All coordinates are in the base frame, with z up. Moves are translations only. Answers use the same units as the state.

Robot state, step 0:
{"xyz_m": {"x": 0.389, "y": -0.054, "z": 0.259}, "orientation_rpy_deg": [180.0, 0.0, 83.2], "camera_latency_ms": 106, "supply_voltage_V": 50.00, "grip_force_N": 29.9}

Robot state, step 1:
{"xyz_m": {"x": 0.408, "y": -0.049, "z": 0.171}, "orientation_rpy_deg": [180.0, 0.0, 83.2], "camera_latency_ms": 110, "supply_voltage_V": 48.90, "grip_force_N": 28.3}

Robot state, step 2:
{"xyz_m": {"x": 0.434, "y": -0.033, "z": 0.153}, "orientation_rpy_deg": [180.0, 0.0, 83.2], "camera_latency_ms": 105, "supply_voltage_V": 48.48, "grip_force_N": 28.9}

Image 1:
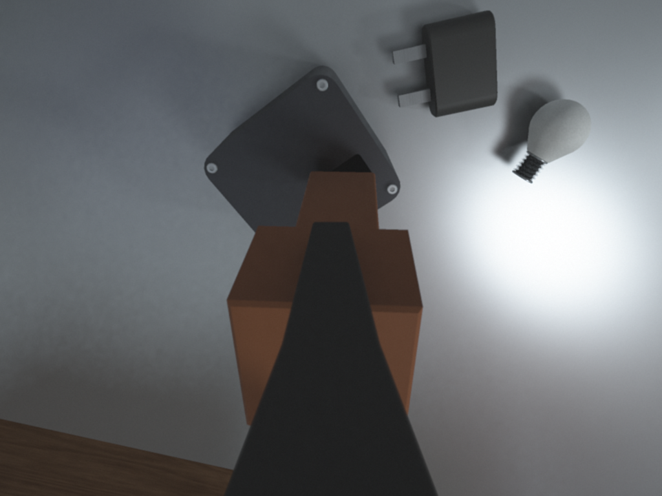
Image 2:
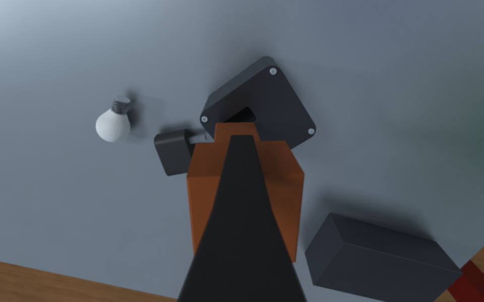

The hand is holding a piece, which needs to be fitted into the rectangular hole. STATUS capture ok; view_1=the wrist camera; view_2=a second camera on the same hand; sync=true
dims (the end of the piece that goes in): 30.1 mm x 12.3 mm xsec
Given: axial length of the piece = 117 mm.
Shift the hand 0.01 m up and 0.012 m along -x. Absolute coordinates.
{"x": 0.422, "y": -0.033, "z": 0.163}
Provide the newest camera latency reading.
105 ms
